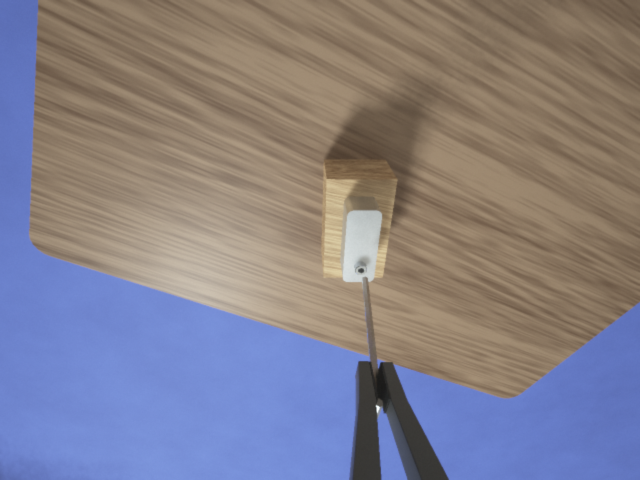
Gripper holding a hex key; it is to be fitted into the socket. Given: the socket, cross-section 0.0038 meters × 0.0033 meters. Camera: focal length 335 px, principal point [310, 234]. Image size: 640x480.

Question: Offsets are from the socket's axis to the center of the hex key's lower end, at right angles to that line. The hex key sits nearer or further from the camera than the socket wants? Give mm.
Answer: Nearer, 2.2 mm.

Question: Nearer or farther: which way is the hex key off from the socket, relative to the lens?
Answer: Nearer

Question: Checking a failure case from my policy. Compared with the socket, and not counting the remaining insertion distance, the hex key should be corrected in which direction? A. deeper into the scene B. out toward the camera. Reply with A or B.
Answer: A

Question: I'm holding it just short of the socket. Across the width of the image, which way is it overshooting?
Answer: To the right.

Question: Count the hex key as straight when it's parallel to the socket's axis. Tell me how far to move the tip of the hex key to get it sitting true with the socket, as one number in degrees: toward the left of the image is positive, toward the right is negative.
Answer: 5°

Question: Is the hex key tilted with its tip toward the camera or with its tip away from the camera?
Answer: It's tilted 3° with its tip toward the camera.

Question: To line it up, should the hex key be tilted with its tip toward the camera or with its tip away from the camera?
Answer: Tilt it 3° with its tip away from the camera.
